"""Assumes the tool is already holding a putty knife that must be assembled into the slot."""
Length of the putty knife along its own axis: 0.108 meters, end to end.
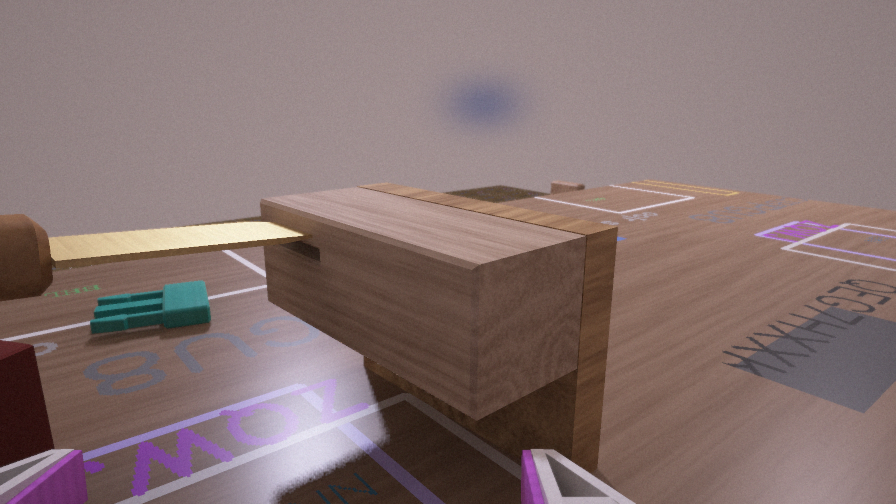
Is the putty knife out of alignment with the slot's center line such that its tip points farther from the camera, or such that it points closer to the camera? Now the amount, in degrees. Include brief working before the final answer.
If it were straight, the putty knife would be seen about 64° from end-on
It's seen about 62° from end-on
Its tail end leans 64 - 62 = 2° closer to the camera, so its tip points farther from the camera
=> 2° farther

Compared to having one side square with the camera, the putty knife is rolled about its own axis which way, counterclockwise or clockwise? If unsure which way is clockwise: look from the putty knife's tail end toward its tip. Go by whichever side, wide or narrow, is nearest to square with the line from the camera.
Clockwise

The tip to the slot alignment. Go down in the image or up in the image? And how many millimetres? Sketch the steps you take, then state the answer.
Tip at [292, 229], slot at [294, 246]
Gap along the axis ≈ 0.3 mm
Pushed straight in, it lands at [293, 229]
Its miss has a component of 17.5 px up in the image
Scale that way ≈ 3.92 px/mm
Offset = 17.5 / 3.92 = 4.5 mm
=> 4.5 mm down
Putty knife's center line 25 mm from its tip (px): [191, 239]
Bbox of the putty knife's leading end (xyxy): [275, 222, 312, 237]
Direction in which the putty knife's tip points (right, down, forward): [0.72, -0.11, 0.68]
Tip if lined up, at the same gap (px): [293, 247]
